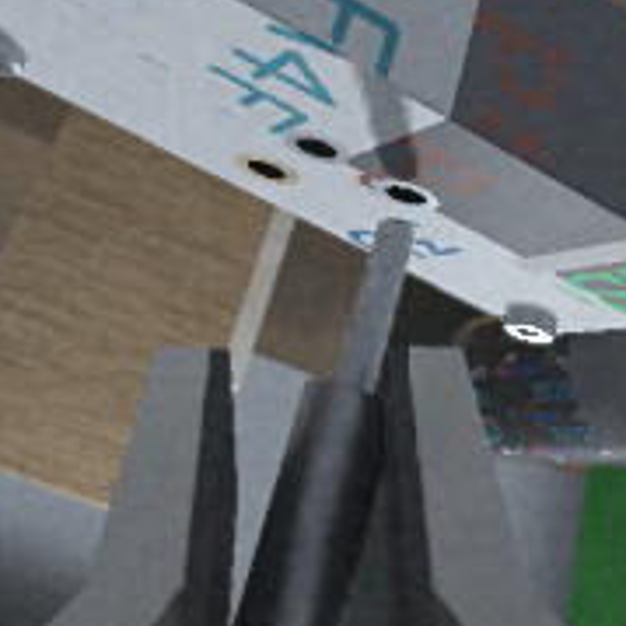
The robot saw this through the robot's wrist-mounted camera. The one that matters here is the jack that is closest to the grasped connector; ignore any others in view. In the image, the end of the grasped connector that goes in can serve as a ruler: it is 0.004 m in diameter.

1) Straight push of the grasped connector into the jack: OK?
Yes. It's lined up and straight, so push it straight in.

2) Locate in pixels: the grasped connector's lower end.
[398, 223]

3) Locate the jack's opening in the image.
[405, 195]

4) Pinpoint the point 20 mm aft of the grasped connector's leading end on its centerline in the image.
[345, 417]

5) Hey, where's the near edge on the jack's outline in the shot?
[408, 187]

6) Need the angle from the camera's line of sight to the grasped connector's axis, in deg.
70

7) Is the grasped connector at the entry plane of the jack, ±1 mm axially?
no
